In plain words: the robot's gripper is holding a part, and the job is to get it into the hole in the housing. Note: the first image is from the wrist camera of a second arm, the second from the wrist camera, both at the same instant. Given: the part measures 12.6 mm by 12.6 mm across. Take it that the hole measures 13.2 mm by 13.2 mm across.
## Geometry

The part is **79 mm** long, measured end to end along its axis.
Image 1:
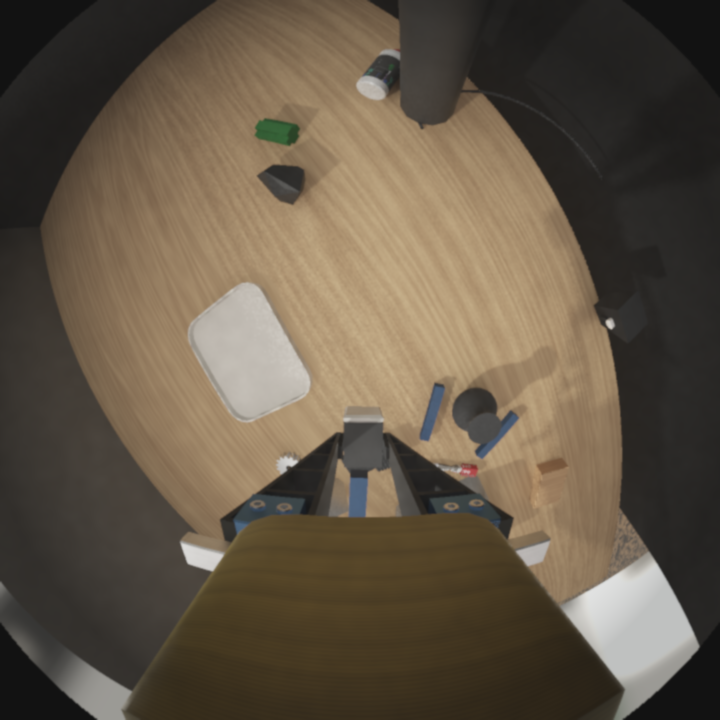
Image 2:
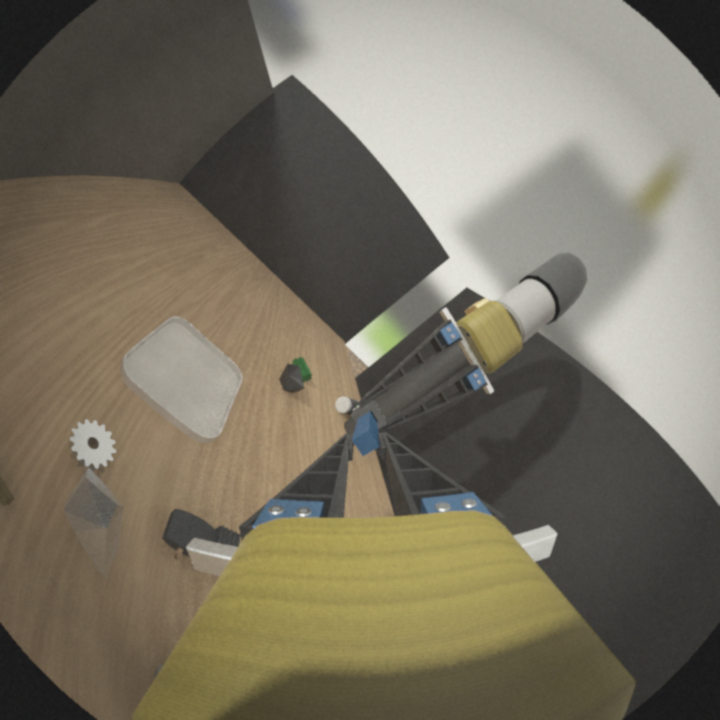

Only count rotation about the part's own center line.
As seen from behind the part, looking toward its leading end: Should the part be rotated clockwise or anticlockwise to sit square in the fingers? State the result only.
Clockwise

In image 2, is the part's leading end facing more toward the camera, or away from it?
Away

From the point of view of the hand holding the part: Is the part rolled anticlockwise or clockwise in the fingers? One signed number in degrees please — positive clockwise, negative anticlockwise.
-31

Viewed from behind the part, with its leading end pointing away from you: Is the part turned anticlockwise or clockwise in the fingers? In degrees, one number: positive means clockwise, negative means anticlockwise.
-31
